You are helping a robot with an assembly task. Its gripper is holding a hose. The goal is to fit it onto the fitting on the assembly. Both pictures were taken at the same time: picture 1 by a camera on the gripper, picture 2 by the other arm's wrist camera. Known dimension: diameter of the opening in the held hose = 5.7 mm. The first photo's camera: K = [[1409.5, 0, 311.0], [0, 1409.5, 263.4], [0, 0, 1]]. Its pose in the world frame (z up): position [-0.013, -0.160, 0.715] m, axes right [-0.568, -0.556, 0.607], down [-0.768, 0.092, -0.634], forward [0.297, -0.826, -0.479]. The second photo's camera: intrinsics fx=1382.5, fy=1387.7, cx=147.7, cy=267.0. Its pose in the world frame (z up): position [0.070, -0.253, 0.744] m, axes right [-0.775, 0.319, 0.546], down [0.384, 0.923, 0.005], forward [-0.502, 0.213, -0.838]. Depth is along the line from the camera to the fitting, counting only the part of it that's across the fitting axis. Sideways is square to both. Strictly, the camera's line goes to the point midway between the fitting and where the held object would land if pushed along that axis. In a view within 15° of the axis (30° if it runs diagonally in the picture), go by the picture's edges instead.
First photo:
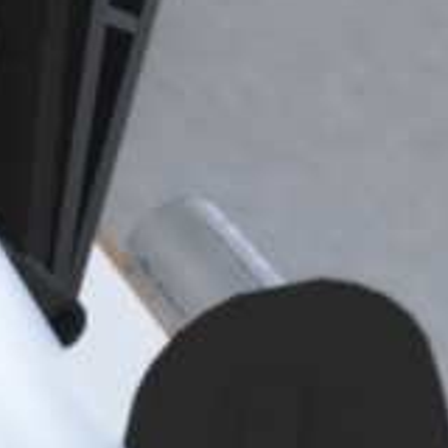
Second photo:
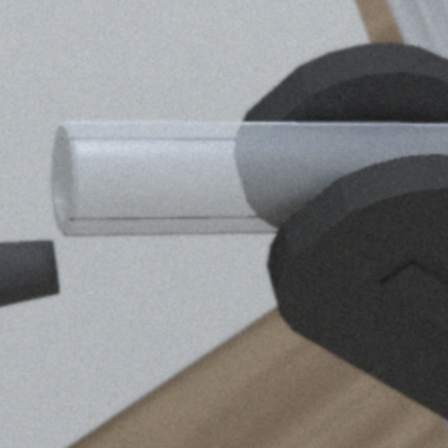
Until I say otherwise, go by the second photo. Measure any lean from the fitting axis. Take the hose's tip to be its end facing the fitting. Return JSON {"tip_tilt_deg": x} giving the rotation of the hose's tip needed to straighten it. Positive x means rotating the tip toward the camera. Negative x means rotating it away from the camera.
{"tip_tilt_deg": -9.6}
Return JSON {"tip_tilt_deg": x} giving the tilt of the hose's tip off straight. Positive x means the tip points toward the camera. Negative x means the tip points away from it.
{"tip_tilt_deg": 9.6}
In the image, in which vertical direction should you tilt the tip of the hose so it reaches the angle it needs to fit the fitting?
Down
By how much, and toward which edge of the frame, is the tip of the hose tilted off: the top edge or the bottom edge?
6.7° toward the top edge
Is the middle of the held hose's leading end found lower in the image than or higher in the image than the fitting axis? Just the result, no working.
higher
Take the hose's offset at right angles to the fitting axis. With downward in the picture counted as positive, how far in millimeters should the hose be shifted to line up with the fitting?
+6.2 mm
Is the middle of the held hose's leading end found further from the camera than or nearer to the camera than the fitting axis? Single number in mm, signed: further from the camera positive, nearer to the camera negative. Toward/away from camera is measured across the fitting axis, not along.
-7.9
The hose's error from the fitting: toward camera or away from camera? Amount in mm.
Toward camera, 7.9 mm.
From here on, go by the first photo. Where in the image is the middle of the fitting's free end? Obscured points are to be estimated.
(62, 326)
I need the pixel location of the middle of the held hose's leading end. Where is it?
(173, 243)
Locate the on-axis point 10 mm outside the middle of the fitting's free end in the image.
(142, 389)
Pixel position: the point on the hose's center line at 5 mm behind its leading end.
(203, 278)
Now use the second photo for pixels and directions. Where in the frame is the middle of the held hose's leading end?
(61, 179)
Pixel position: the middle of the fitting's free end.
(56, 266)
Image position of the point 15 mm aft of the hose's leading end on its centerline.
(265, 178)
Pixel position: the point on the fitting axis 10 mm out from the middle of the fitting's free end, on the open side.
(187, 248)
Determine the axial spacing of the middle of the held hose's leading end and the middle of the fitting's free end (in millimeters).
0.9 mm
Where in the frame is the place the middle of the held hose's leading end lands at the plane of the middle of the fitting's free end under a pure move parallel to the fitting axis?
(48, 180)
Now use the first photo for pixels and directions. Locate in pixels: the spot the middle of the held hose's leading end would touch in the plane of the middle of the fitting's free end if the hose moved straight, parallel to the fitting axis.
(166, 238)
